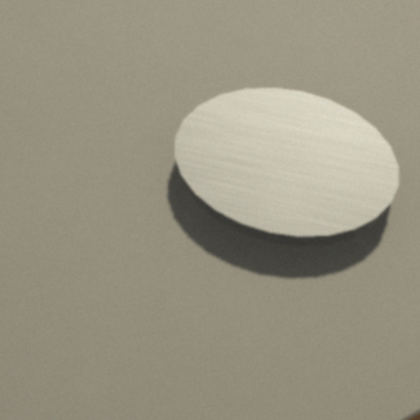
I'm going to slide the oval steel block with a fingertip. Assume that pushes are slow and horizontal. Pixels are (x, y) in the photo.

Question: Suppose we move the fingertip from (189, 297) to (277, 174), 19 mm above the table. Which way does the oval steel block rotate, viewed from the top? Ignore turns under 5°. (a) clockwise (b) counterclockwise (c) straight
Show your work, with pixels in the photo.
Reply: In the photo, it goes mostly up.
The center of mass is at (285, 167).
The push's line passes through the center of mass.
Pushing up, through the center of mass, slides it with almost no turn.
Answer: c
